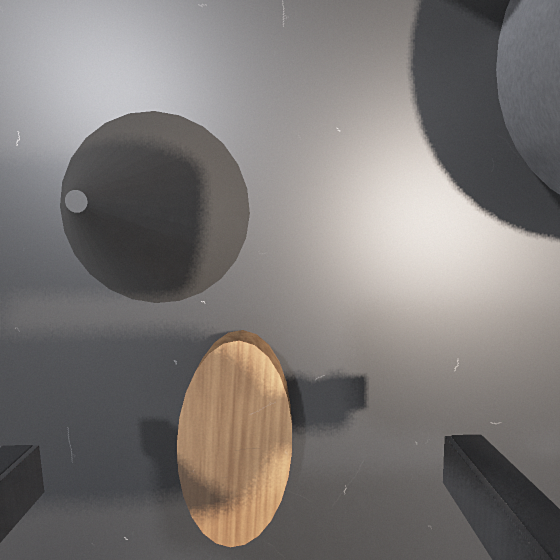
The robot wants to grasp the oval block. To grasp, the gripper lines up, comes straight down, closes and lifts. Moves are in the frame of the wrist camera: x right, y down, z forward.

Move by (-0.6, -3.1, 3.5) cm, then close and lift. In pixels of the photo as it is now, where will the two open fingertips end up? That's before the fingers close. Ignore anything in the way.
(85, 330) and (383, 324)

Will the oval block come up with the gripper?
No.
